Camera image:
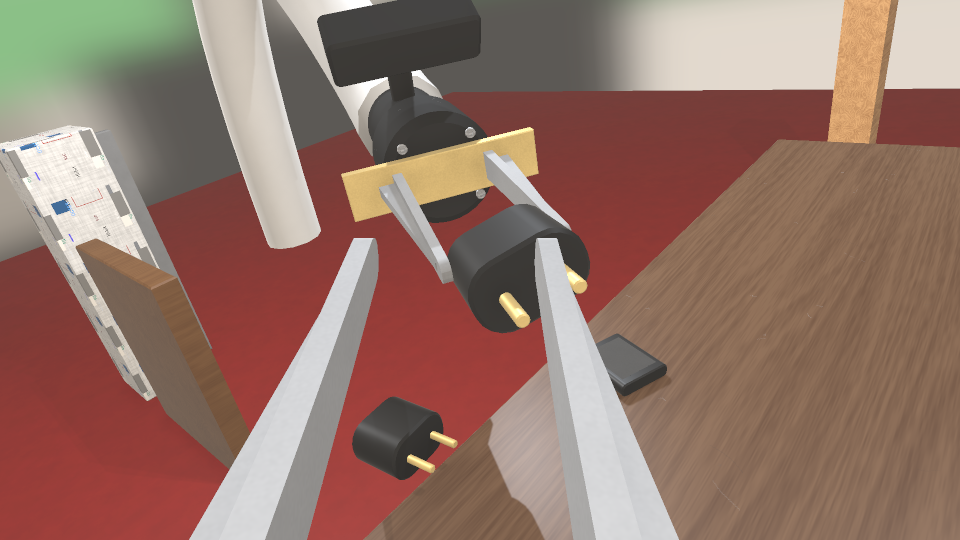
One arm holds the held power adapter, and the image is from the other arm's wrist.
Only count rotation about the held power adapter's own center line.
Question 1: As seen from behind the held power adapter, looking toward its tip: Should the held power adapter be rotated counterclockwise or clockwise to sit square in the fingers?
counterclockwise
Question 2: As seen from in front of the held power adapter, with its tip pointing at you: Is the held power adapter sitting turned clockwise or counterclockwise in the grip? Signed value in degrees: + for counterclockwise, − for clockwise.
+15
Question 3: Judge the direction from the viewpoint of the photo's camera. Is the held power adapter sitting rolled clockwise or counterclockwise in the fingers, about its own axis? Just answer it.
counterclockwise
